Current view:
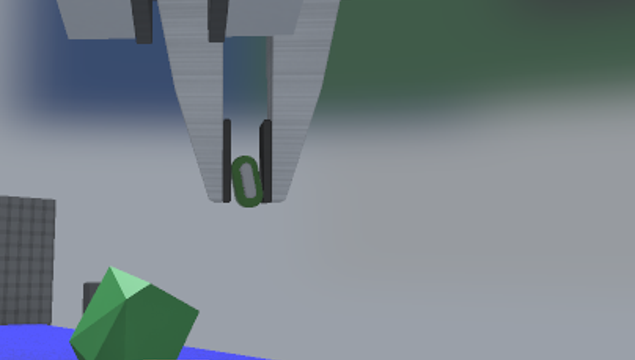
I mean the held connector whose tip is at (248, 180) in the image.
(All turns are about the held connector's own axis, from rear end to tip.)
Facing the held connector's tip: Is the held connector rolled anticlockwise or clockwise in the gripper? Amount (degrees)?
11.0° anticlockwise

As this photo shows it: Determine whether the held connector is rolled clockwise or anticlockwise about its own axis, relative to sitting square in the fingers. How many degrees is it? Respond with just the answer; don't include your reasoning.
11.0° anticlockwise

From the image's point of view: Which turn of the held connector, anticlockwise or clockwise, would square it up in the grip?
clockwise

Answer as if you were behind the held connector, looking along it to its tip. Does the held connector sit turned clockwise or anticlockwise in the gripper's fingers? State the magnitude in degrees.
11.0° clockwise
